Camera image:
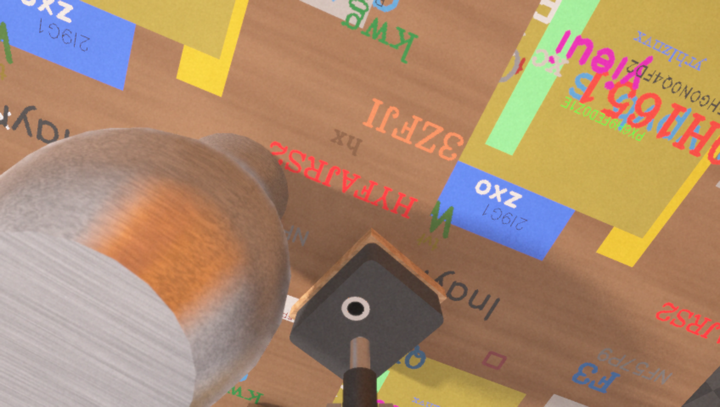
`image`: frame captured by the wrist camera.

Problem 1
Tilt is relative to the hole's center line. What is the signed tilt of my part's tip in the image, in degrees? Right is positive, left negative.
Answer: -3°
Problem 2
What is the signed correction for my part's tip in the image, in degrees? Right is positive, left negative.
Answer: 3°
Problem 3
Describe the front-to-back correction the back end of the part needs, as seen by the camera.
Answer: Leaning toward the camera
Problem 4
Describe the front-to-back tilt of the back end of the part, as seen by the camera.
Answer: Leaning away from the camera
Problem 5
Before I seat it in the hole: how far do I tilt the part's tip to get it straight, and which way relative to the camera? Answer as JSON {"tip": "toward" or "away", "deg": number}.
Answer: {"tip": "away", "deg": 16}
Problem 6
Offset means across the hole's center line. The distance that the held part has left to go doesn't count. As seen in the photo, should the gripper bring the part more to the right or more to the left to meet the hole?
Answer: It should bring it more to the left.
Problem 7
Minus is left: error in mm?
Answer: 2.1 mm
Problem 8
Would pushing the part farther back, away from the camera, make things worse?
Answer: No
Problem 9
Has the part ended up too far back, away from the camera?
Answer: No
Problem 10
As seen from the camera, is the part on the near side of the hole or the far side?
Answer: near
